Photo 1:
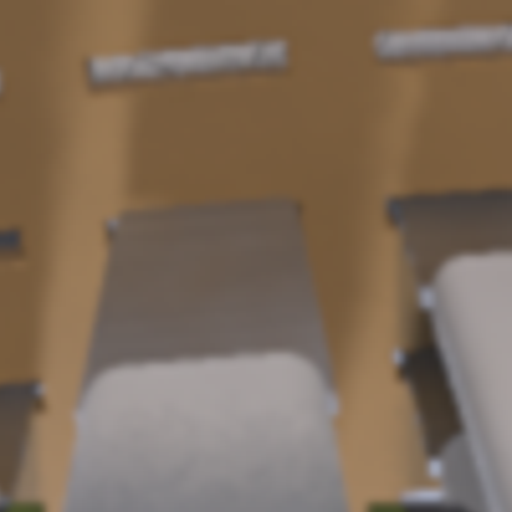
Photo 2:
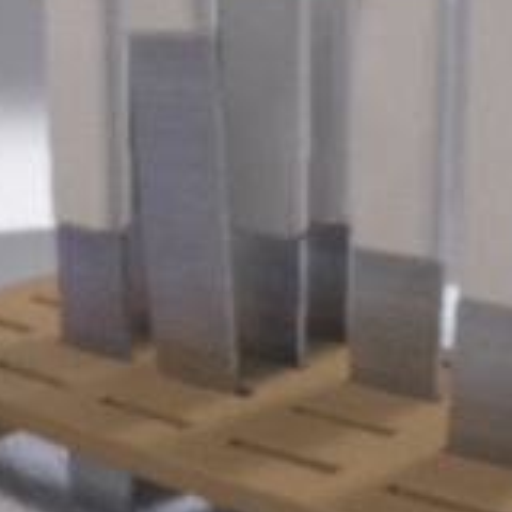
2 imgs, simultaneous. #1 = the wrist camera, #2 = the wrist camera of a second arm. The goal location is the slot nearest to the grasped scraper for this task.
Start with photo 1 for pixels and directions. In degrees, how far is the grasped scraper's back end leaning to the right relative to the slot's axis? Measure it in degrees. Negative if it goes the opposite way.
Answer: 0.1
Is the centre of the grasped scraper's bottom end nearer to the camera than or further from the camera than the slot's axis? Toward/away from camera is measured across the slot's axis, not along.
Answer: Nearer
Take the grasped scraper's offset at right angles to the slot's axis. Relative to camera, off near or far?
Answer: Near
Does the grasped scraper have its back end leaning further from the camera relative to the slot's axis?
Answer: No
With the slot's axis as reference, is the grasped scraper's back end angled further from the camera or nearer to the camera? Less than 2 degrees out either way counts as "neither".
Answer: Nearer
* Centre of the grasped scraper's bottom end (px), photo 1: [206, 207]
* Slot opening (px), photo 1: [203, 229]
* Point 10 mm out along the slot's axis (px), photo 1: [203, 256]
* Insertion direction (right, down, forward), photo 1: [0.00, -0.51, 0.86]
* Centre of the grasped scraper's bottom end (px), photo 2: [196, 381]
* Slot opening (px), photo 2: [207, 382]
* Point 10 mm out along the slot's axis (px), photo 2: [207, 339]
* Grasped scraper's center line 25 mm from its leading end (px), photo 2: [187, 272]
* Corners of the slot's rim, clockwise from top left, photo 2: [160, 373], [172, 368], [257, 391], [245, 397]
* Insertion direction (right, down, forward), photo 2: [0.00, 0.98, 0.21]
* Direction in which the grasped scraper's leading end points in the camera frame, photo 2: [0.06, 0.96, 0.27]
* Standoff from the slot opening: 1 mm
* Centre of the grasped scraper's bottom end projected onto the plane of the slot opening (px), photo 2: [196, 385]
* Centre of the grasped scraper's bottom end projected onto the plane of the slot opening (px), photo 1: [206, 204]
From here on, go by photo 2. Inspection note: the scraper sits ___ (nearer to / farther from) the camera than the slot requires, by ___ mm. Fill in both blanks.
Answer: Nearer to, 2 mm
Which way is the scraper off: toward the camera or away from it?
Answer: Toward the camera, 2 mm.
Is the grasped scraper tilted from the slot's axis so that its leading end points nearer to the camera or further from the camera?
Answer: Further
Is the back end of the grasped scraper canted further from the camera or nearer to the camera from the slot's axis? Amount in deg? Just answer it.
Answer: 3.2 degrees nearer
